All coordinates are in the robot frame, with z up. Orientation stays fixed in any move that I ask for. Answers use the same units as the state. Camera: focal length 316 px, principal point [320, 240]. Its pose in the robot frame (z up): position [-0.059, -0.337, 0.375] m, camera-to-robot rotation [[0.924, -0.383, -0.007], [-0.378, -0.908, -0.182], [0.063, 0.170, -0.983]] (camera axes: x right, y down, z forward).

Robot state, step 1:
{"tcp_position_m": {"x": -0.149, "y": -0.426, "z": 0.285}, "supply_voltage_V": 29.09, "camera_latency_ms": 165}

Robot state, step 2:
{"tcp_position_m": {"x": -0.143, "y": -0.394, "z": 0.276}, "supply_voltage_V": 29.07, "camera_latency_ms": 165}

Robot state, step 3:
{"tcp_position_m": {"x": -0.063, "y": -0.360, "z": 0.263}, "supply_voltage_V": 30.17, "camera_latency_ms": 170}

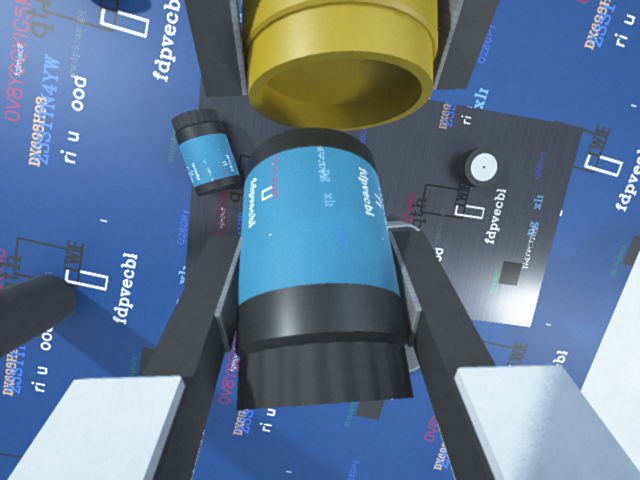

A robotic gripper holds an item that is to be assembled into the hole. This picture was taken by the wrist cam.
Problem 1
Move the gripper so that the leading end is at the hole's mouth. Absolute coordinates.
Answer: {"x": -0.046, "y": -0.343, "z": 0.278}
